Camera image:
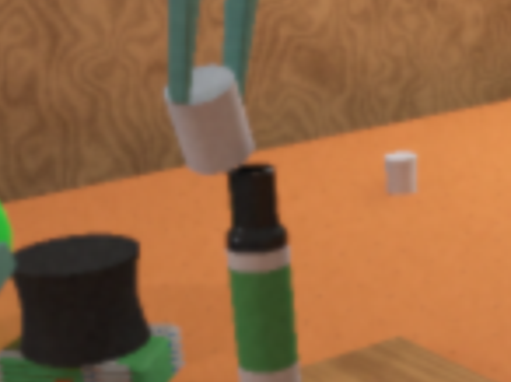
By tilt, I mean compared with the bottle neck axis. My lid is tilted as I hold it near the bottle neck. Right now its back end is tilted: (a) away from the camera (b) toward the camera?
b
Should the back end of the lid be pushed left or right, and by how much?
Right, 9.6°
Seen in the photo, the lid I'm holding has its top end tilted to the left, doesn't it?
Yes
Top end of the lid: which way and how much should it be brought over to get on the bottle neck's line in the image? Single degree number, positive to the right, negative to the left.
9.6°
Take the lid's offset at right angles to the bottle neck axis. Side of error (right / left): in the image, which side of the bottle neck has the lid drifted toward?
Left
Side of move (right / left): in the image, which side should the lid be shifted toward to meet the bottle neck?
Right
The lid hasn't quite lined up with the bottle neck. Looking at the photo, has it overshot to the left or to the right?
It has overshot to the left.
